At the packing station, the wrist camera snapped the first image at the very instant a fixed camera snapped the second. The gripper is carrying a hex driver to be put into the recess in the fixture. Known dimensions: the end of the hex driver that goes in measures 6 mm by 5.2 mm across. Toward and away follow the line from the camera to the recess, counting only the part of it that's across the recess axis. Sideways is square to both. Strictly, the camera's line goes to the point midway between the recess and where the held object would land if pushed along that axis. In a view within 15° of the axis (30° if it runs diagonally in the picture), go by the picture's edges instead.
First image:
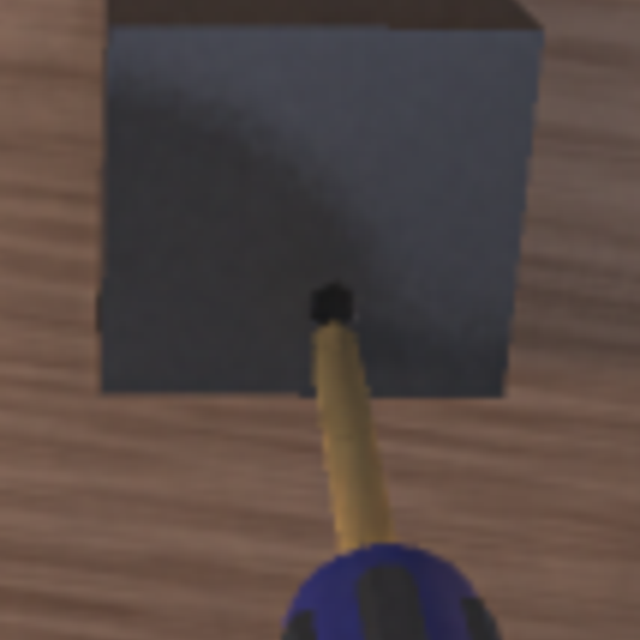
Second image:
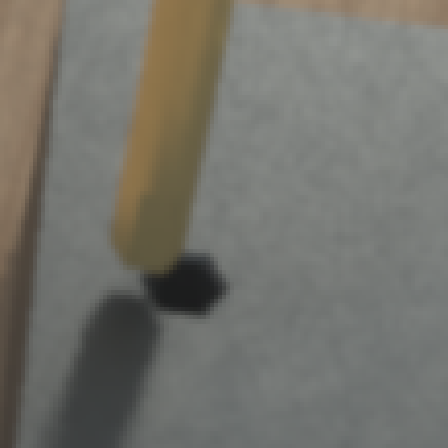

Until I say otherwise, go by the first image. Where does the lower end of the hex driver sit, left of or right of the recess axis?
left
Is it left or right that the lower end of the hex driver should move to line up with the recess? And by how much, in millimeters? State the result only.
1.6 mm right
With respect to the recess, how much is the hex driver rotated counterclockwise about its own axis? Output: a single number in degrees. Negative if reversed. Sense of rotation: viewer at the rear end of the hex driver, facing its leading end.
0
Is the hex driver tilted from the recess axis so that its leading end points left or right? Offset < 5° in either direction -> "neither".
neither
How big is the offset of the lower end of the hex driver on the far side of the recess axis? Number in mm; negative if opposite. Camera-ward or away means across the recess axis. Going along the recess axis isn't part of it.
3.2
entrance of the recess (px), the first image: [334, 308]
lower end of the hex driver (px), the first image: [333, 343]
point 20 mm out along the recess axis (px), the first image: [352, 357]
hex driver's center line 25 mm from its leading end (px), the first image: [345, 412]
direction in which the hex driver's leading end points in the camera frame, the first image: [0.07, -0.48, 0.88]
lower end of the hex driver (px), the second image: [146, 248]
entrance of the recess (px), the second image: [183, 283]
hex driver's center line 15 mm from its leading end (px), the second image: [169, 126]
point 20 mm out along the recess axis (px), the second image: [220, 131]
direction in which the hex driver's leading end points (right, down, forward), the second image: [0.05, 0.61, 0.79]
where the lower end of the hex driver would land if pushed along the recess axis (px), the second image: [140, 275]
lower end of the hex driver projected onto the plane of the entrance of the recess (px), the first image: [330, 335]
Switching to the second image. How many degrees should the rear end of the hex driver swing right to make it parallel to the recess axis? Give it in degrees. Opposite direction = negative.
1
